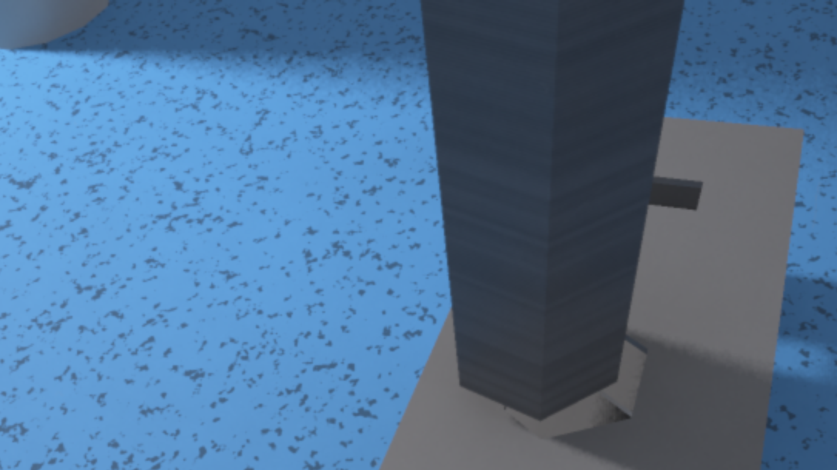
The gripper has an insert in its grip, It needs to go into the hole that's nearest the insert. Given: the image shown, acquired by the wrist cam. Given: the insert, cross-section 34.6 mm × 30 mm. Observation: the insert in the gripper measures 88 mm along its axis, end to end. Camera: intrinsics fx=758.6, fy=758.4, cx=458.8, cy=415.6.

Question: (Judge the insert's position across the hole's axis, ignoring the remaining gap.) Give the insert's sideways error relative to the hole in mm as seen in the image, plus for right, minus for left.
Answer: -5 mm
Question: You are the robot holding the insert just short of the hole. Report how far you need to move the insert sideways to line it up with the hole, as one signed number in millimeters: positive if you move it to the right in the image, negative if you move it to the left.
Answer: +5 mm
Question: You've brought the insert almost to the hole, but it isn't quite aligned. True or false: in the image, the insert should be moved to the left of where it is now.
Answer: False
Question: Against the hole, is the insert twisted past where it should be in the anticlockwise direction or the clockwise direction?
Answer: anticlockwise
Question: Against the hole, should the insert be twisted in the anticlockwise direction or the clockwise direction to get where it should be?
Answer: clockwise
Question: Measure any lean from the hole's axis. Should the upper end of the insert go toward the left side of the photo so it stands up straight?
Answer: Yes
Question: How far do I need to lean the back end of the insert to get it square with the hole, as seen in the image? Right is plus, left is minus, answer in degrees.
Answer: -3°
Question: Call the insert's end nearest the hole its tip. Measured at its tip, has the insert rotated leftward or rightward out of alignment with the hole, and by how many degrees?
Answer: Leftward, 3°
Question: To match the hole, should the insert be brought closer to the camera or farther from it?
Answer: Closer
